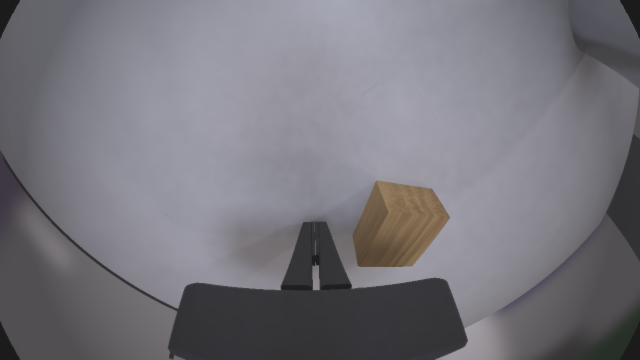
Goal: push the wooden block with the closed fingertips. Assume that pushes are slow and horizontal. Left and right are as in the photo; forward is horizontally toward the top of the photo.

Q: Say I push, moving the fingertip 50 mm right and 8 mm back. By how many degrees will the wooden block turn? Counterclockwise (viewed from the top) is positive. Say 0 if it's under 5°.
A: 34

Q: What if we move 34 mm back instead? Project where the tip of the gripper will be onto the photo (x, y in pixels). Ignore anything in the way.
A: (315, 257)
